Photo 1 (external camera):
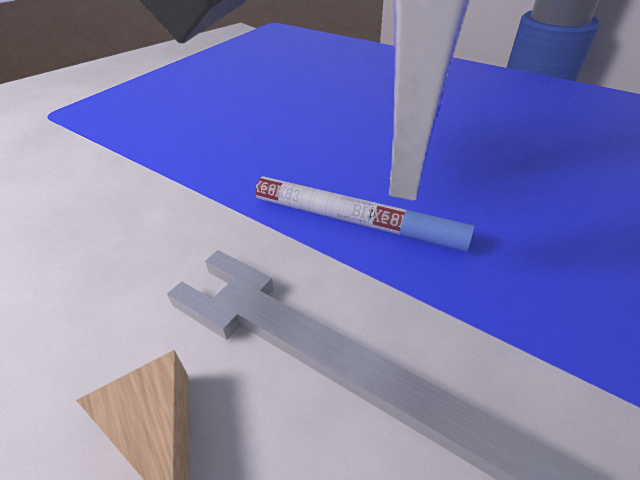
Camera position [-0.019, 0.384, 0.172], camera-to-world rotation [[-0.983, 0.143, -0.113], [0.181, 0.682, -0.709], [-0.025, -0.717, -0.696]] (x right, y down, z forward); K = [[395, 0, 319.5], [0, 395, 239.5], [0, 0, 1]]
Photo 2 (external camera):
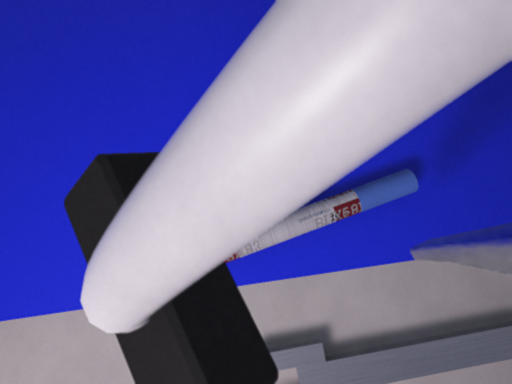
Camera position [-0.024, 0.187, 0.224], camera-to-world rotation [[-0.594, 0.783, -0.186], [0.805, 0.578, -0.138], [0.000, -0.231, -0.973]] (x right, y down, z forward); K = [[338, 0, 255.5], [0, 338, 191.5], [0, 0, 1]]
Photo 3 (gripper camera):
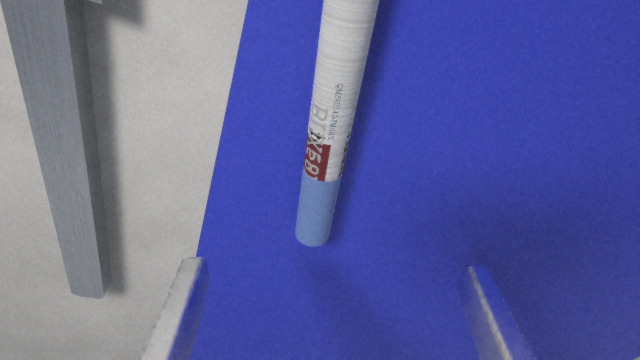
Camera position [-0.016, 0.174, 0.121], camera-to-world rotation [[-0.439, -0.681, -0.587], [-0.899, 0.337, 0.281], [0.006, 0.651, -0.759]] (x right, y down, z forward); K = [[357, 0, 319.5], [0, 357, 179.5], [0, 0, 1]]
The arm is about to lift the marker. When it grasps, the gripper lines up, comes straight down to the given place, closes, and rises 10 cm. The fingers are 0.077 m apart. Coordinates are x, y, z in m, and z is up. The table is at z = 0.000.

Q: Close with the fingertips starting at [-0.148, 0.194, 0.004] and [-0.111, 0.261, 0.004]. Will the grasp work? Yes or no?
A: Yes
